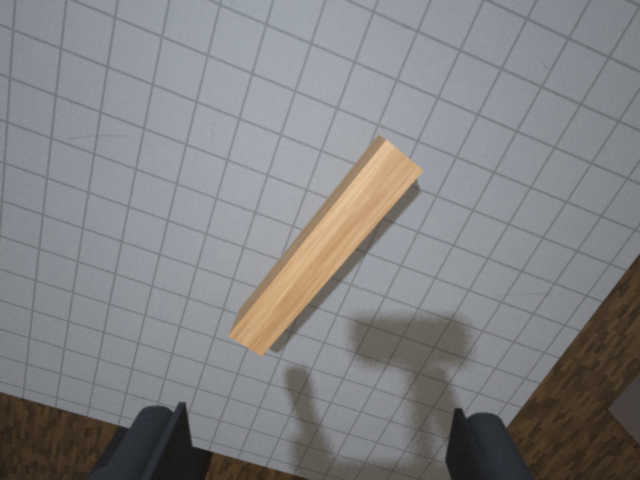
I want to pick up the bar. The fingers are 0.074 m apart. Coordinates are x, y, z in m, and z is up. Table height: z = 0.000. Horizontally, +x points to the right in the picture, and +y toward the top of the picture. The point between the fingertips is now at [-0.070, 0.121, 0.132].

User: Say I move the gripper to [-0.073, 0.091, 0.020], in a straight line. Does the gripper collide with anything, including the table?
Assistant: Yes
